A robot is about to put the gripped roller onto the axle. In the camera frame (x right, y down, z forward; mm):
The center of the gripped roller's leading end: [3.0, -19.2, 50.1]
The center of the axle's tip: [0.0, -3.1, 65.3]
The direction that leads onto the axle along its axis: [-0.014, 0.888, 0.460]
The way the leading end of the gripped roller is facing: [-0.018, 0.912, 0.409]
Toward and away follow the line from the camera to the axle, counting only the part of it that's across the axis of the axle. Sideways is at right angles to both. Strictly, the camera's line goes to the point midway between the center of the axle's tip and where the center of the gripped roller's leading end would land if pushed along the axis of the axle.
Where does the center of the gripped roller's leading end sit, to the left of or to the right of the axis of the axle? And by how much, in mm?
2.8 mm right
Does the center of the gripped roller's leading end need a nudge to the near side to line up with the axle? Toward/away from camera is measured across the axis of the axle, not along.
No
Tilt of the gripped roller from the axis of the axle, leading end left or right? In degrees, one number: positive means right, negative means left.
-0.1
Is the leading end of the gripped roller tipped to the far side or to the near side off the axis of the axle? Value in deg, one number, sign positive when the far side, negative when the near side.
-3.2
